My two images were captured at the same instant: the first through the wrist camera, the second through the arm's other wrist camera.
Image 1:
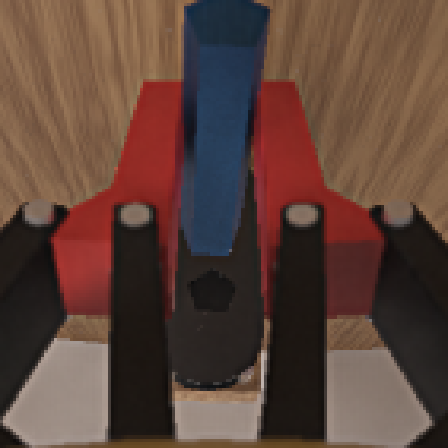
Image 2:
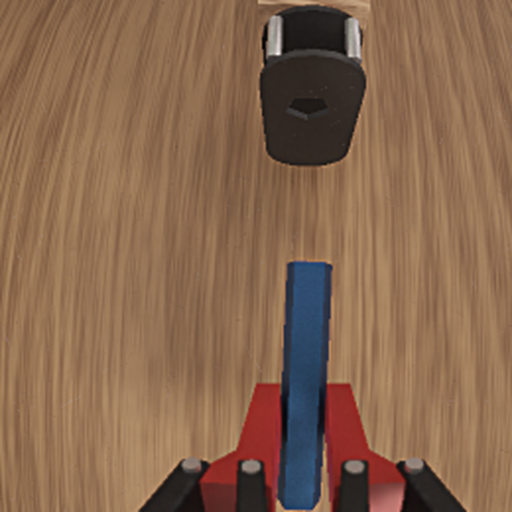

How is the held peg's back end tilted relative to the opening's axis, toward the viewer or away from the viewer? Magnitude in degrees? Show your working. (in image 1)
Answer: If it were straight, the held peg would be seen about 20° from end-on
It's seen about 26° from end-on
Its back end leans 26 - 20 = 6° away from the viewer, so its tip points toward the viewer
Answer: away, 6°

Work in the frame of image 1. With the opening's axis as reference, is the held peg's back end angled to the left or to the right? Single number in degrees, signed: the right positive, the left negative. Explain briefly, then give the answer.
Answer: Tip at [210, 232]
50 mm back along its center line: [218, 129]
If it were straight, that would be at [210, 151]
The difference has a component of 7.8 px to the right
At about 4.82 px/mm, that's 7.8 / 4.82 = 1.6 mm
Its back end leans asin(1.6 / 50) = 2° that way, so its tip points to the left
Answer: 2

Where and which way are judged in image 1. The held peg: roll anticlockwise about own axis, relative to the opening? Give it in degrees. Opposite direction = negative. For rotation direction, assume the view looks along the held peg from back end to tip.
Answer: 2

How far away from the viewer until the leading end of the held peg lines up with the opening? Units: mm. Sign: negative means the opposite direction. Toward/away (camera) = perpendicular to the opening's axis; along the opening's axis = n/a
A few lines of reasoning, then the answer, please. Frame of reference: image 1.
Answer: Image 1: tip at [210, 232], opening at [212, 292]
Image 2: tip at [309, 263], opening at [308, 108]
Let g be the gap along the axis, d the offset away from image 1's camera, and s the offset to the right in image 1
s ≈ -0.8 mm
In image 1 it looks 16.3 mm out along the axis: 0.26 g + 0.96 d + 0.01 s = 16.3
In image 2 it looks 50.6 mm out along the axis: 0.85 g + 0.53 d - 0.01 s = 50.6
Solving: g = 58.9 mm, d = 1.0 mm
Answer: -1.0
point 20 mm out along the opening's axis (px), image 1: [212, 275]
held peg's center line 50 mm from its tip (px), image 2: [303, 411]
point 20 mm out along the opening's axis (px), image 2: [308, 155]
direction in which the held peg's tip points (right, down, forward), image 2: [0.04, -1.00, 0.06]
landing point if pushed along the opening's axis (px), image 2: [310, 109]
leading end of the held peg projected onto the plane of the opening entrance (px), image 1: [209, 290]
